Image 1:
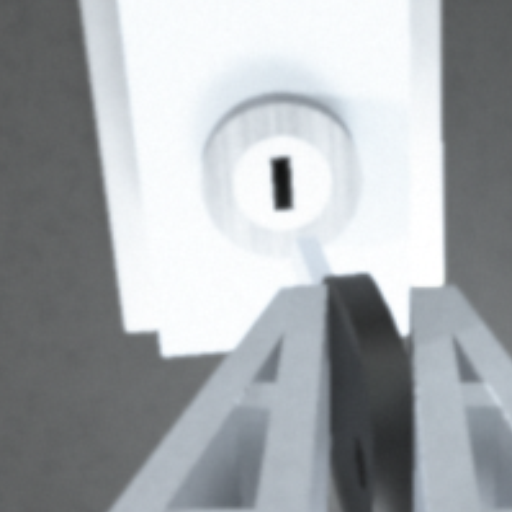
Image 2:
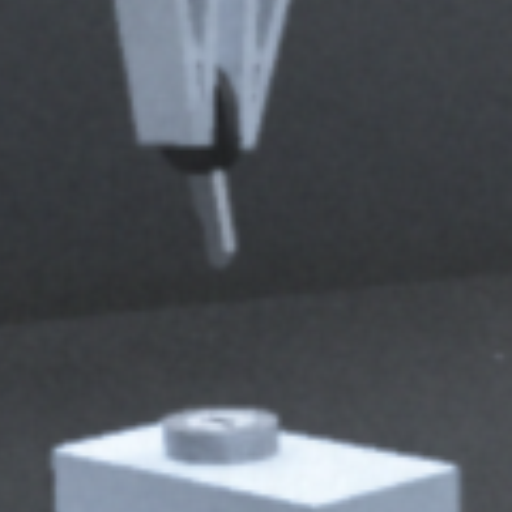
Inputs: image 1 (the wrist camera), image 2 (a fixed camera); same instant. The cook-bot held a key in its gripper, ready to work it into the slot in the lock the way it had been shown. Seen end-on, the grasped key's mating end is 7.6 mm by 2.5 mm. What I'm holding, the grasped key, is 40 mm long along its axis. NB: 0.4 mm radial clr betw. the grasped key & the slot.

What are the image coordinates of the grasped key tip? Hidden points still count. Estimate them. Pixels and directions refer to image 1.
[301, 256]

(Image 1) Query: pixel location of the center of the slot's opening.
[282, 183]

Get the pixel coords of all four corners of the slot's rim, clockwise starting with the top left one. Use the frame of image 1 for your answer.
[268, 156], [291, 154], [295, 210], [272, 212]

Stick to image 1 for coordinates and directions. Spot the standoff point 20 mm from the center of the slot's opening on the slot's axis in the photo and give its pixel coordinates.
[288, 237]

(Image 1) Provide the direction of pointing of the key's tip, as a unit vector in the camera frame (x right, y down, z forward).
[-0.23, -0.40, 0.88]

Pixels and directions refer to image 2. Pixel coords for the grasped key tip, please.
[219, 265]

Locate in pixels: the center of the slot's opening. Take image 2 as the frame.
[220, 420]

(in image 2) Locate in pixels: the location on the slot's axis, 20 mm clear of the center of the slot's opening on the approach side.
[217, 321]

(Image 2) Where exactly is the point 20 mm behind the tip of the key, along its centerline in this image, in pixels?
[203, 164]

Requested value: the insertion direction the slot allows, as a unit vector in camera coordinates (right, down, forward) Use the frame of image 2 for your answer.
[0.03, 0.96, 0.27]

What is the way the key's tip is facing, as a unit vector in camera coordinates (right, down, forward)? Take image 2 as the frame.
[0.16, 0.94, 0.30]

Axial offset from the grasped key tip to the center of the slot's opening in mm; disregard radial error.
31.5 mm

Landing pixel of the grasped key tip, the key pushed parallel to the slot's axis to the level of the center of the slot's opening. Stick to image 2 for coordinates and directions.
[224, 423]

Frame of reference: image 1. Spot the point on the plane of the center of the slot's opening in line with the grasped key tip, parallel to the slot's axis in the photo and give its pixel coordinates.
[289, 166]

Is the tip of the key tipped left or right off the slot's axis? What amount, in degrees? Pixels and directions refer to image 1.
left, 6.4°

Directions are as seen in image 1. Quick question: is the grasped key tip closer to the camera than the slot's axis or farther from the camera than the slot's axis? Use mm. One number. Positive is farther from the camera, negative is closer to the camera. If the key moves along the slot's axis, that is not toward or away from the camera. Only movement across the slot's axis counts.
-2.4

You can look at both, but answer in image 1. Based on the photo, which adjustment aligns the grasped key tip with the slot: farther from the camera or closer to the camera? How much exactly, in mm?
farther, 2.4 mm

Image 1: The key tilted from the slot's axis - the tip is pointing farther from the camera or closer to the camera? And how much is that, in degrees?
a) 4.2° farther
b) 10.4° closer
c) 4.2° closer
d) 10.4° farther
c

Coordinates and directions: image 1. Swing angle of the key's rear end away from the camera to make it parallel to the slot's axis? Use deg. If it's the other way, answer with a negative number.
-4.2

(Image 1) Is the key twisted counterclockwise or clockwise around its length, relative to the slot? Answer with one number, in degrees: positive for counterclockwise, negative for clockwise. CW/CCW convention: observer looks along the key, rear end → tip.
-1.9
